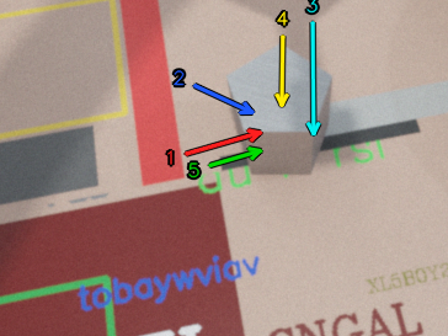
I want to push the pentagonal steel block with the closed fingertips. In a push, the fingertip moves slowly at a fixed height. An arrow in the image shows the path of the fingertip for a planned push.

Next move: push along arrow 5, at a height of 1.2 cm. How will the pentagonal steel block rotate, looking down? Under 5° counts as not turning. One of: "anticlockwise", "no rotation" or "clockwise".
anticlockwise
